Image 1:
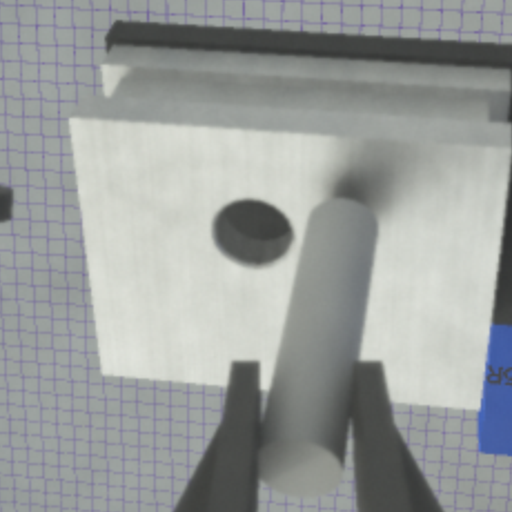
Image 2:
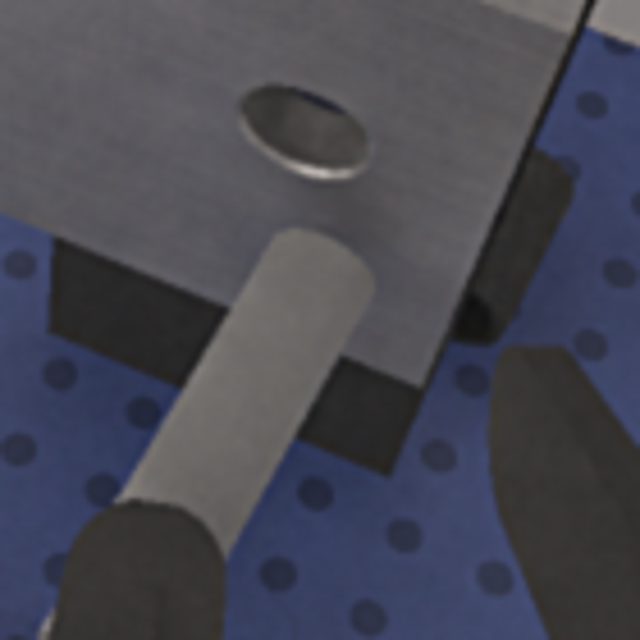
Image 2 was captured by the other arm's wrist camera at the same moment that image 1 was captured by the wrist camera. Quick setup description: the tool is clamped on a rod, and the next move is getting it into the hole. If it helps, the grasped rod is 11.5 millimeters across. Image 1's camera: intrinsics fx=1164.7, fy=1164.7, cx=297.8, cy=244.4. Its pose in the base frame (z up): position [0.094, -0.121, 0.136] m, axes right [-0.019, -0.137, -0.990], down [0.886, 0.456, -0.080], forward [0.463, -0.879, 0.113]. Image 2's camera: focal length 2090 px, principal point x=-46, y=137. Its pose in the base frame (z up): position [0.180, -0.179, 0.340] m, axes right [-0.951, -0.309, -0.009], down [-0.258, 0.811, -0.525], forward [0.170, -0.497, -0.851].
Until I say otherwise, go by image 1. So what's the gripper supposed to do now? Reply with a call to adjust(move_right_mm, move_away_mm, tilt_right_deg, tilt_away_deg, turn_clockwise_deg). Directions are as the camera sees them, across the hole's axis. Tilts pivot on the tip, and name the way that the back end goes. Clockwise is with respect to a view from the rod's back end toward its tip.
adjust(-13.8, 8.9, -1, -5, 0)
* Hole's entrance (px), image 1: x=253, y=234
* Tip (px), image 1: x=342, y=226
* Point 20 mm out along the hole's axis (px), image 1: x=230, y=308
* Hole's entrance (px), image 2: x=303, y=132
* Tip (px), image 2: x=322, y=266
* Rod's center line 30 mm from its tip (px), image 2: x=187, y=502
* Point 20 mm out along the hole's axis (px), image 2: x=226, y=296
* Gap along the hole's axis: 4.5 mm
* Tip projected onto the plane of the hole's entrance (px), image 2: x=338, y=232
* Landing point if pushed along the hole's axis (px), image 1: x=345, y=211

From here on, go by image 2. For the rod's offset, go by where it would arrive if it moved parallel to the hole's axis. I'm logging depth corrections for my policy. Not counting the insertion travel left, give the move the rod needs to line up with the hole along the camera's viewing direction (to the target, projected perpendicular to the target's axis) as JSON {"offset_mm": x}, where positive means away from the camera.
{"offset_mm": -14.8}

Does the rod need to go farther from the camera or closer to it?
Closer to the camera, by 14.8 mm.

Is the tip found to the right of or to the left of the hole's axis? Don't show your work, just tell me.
Right

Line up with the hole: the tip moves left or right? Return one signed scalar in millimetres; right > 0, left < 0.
-7.2

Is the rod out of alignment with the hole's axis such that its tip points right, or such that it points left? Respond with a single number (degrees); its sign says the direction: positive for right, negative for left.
5
